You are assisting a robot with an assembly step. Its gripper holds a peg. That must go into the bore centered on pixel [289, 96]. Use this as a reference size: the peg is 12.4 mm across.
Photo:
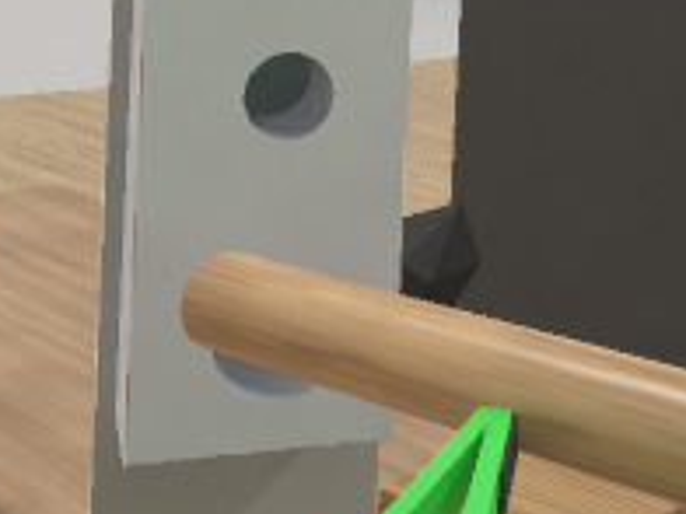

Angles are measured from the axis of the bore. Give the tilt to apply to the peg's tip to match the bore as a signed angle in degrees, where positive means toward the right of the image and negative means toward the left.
+31°

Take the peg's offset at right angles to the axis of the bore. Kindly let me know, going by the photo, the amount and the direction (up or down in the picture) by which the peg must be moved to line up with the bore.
Up, 22.0 mm

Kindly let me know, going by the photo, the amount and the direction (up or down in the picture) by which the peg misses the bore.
Down, 22.0 mm

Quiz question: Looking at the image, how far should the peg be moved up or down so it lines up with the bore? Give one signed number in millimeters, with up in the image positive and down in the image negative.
+22.0 mm

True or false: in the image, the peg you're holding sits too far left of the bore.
True

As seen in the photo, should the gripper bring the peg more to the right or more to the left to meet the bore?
It should bring it more to the right.

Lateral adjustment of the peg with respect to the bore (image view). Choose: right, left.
Right
